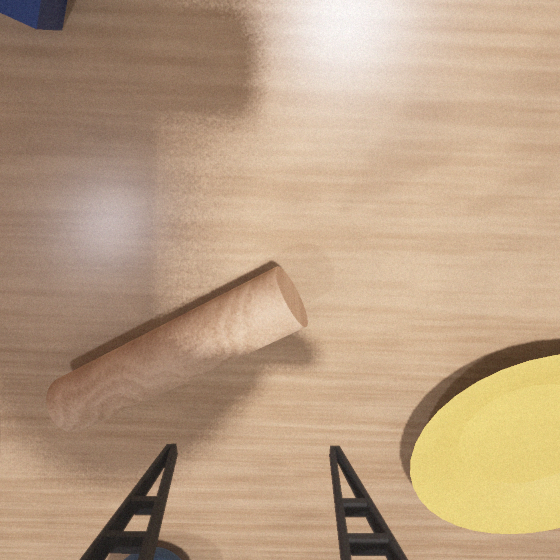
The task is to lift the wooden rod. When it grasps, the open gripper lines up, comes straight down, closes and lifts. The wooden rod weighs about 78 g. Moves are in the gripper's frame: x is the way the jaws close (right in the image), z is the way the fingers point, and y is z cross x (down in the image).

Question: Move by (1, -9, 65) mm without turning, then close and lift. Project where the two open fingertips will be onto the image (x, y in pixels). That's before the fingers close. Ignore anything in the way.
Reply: (207, 312) and (317, 314)

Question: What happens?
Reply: The fingers miss it, and close on air.

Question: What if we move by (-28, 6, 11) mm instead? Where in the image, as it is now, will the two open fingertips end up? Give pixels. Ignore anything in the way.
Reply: (104, 432) and (244, 434)

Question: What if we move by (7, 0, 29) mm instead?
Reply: (211, 385) and (340, 386)

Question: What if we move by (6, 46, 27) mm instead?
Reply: (216, 471) and (330, 472)
